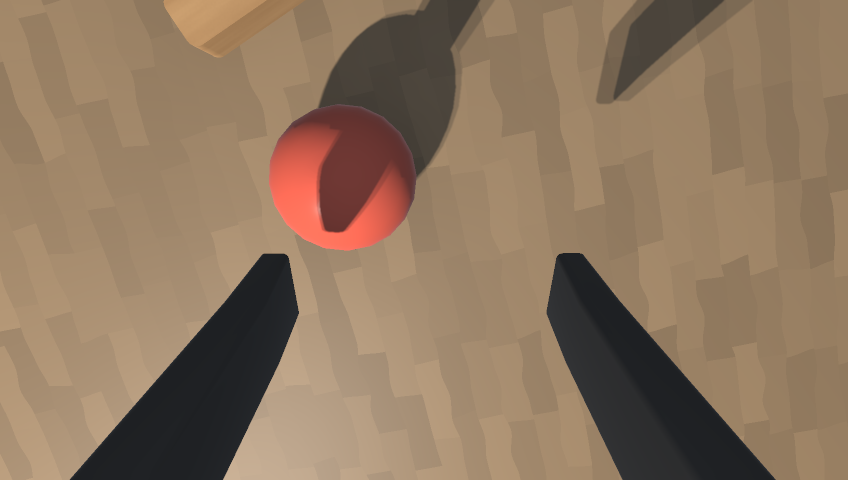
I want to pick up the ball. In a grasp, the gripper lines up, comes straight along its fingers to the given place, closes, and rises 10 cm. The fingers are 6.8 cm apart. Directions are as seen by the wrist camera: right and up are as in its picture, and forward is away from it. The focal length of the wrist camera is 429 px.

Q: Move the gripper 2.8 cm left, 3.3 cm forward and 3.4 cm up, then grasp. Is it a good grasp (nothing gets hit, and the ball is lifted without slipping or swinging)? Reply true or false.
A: true

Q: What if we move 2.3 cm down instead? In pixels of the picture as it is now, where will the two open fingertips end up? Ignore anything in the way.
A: (294, 373) and (551, 373)

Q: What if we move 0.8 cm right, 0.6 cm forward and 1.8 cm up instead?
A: (330, 218) and (574, 218)

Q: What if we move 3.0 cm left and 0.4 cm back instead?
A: (171, 287) and (437, 287)

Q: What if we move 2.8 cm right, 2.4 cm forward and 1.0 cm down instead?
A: (405, 310) and (616, 309)
